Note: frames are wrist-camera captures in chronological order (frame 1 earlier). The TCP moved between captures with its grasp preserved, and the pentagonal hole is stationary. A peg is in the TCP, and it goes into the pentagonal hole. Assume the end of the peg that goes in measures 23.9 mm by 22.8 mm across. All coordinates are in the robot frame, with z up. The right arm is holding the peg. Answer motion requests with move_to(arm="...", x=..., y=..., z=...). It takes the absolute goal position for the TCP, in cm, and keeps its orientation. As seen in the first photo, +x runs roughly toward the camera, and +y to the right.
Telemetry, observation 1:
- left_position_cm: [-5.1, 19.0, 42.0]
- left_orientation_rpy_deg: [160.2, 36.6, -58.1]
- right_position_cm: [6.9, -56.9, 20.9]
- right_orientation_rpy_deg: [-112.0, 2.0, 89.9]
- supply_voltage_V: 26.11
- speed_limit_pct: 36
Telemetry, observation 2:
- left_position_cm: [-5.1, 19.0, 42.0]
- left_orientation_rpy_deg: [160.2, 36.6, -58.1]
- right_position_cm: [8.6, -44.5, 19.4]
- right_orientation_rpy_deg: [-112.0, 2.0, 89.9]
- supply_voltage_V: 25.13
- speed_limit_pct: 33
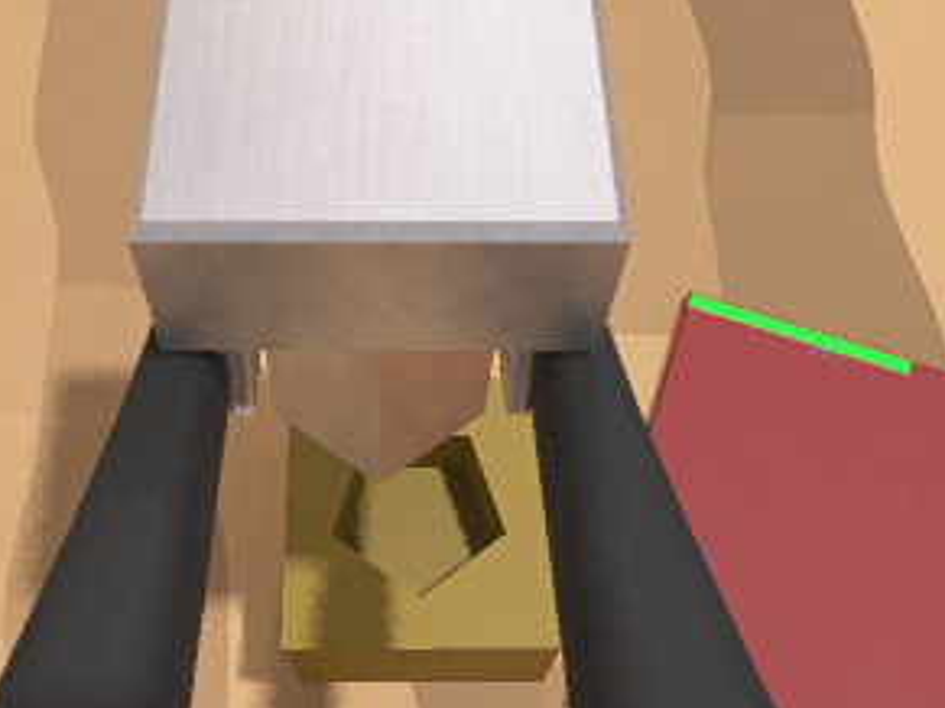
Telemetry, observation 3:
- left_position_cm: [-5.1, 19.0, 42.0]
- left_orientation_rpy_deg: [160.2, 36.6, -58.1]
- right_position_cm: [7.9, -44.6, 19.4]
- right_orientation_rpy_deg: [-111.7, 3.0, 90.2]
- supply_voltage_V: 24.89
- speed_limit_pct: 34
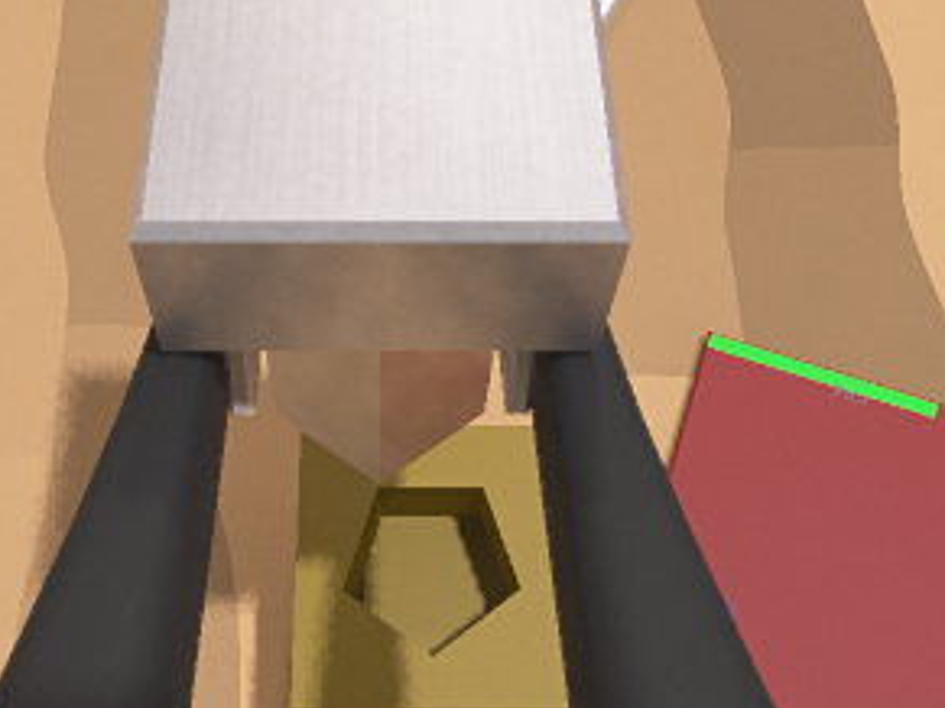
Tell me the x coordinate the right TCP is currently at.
7.9 cm
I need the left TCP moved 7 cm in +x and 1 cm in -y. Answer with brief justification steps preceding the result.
Now at [-5.1, 19.0, 42.0]
Move by [7.0, -1.0, 0.0]
x: -5.1 + 7.0 = 1.9
y: 19.0 - 1.0 = 18.0
z: 42.0 + 0.0 = 42.0
Final answer: move_to(arm="left", x=1.9, y=18.0, z=42.0)
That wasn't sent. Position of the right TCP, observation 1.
[6.9, -56.9, 20.9]
